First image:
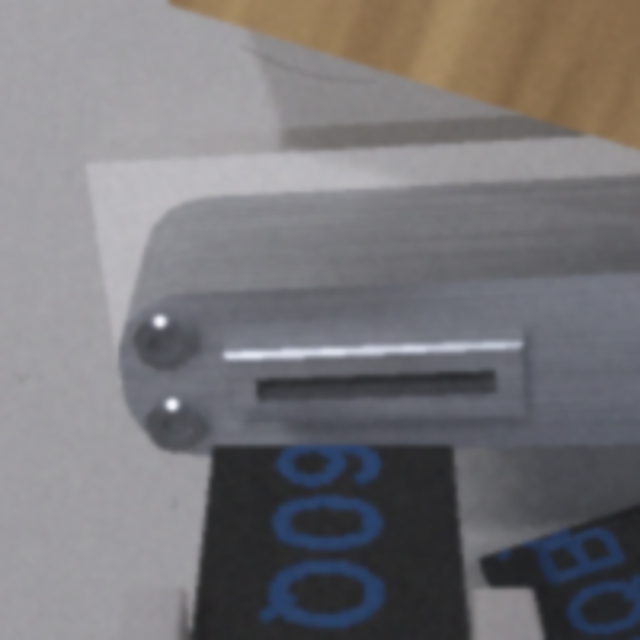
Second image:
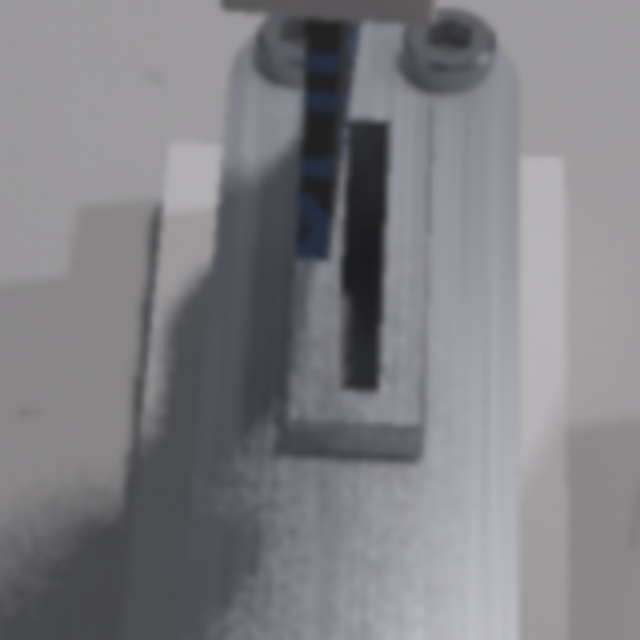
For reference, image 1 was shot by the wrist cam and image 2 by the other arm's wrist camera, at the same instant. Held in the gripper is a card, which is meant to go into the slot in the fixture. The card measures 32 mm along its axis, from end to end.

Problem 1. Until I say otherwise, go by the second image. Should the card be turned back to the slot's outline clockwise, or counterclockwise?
counterclockwise
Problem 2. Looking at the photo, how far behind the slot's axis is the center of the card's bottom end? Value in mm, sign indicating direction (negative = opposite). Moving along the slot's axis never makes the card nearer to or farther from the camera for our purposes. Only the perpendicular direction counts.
+4.4
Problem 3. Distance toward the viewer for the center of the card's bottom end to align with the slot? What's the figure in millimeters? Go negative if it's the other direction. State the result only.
+4.4
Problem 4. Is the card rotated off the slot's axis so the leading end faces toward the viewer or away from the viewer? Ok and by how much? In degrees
Away, 2°
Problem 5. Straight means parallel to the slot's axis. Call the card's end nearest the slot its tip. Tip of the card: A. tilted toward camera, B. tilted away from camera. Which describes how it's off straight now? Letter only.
B
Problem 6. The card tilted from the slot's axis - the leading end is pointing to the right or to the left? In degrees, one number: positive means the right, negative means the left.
0
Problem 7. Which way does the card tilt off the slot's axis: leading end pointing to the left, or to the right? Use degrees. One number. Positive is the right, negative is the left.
0
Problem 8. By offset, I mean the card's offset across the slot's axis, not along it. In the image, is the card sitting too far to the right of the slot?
No
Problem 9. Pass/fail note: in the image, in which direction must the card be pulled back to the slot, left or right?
Right
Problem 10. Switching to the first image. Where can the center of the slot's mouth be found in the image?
(375, 386)
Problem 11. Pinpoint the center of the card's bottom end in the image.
(332, 452)
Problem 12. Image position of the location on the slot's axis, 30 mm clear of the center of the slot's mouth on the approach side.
(371, 603)
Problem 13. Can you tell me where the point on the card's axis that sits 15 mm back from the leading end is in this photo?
(331, 560)
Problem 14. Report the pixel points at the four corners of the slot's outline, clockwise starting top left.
(254, 378), (496, 369), (497, 394), (257, 402)
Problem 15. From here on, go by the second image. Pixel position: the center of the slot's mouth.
(363, 250)
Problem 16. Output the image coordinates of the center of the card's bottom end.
(331, 126)
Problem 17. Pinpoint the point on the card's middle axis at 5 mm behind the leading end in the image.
(334, 70)
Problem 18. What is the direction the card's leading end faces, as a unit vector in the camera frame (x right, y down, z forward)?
[0.05, 0.57, 0.82]
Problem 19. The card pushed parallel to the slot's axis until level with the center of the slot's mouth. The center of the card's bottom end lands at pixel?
(327, 201)
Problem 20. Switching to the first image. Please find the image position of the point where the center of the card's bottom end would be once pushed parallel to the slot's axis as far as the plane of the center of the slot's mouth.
(334, 408)
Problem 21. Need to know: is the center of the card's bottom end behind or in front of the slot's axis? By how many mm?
Behind, 3.1 mm
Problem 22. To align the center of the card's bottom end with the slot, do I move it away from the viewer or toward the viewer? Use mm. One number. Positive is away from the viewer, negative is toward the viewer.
-3.1
